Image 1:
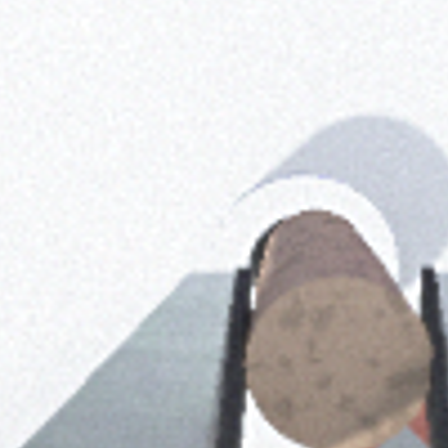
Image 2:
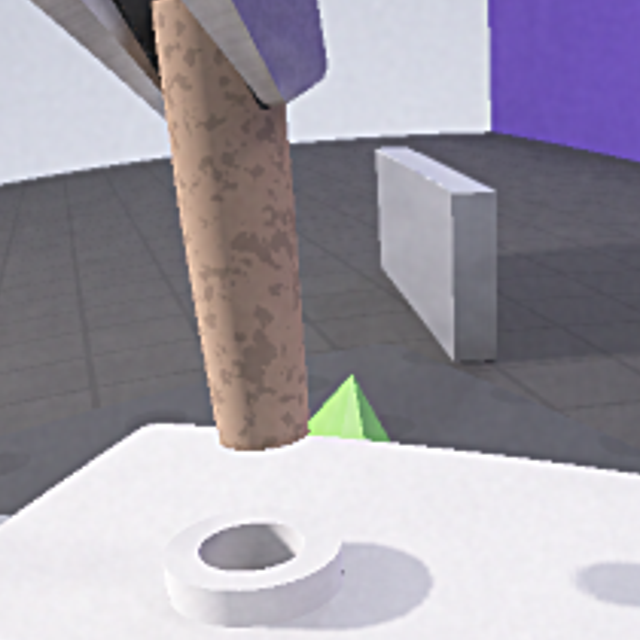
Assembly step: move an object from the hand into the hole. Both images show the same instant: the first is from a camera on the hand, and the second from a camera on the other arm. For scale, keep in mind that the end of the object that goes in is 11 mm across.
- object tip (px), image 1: [315, 257]
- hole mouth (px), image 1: [304, 268]
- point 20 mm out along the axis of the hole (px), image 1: [321, 303]
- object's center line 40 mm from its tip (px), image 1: [335, 347]
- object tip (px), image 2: [264, 435]
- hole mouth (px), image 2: [251, 546]
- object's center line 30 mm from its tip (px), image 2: [230, 149]
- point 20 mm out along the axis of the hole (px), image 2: [232, 369]
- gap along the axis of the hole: 12.0 mm
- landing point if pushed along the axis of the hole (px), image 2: [274, 537]
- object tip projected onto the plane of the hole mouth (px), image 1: [306, 240]

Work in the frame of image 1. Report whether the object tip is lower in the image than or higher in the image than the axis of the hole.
higher

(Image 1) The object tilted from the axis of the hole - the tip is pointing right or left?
right

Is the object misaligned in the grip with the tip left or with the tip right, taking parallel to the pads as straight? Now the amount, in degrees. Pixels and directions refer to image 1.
left, 3 degrees
